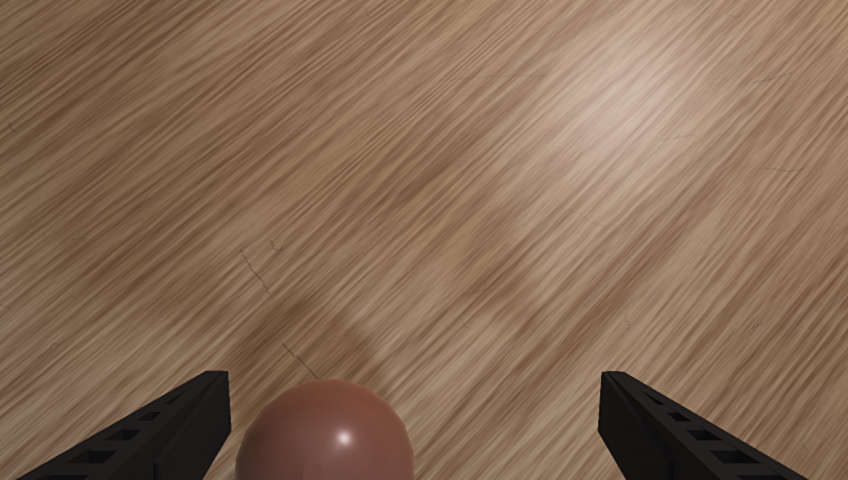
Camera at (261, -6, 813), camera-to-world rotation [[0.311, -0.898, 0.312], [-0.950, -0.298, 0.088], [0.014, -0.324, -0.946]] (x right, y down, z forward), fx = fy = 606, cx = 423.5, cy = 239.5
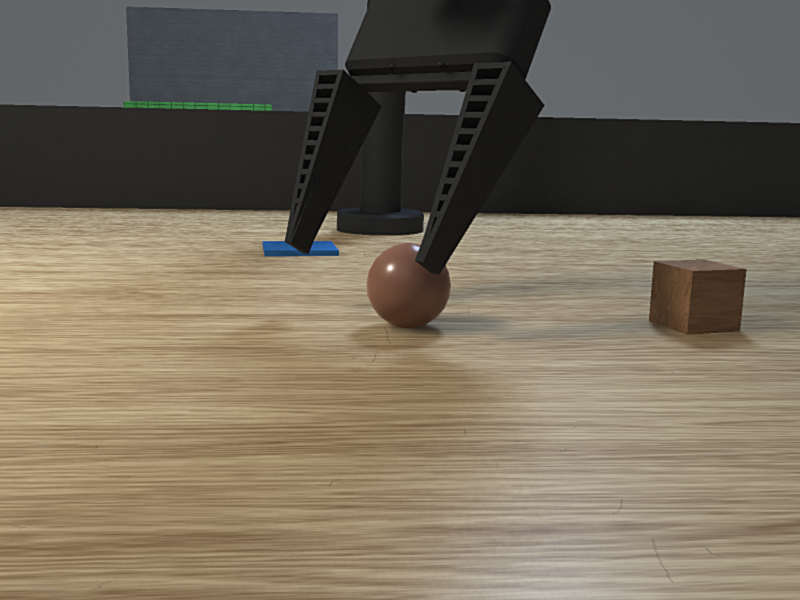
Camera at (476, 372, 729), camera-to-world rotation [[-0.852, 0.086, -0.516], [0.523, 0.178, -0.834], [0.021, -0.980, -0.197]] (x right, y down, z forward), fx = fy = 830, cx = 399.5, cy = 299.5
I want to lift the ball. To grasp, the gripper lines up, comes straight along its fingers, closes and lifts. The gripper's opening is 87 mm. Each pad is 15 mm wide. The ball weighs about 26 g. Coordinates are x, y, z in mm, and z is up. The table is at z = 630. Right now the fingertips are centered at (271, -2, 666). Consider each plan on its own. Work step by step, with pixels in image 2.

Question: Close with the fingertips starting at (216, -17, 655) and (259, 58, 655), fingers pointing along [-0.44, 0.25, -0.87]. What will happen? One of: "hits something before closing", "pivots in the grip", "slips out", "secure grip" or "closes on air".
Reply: Open fingertips: (429, 265) and (442, 294)
Their height above the table: 25 mm
Way in: clear.
The fingers overlap it by 25 mm from their tips.
Width at the pads: 41 mm
Once gripped, the pads press on it about 20° from head-on.
Weight: about 26 g
Center of mass: (408, 285)
The pads can hold that.
Answer: secure grip

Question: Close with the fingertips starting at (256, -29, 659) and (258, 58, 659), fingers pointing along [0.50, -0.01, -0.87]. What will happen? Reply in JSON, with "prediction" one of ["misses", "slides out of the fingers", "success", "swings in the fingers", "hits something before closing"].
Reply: Open fingertips: (357, 259) and (444, 285)
Their height above the table: 29 mm
Way in: clear.
The fingers overlap it by 19 mm from their tips.
Width at the pads: 41 mm
Once gripped, the pads press on it about 10° from head-on.
Weight: about 26 g
Center of mass: (408, 285)
The pads can hold that.
Answer: {"prediction": "success"}
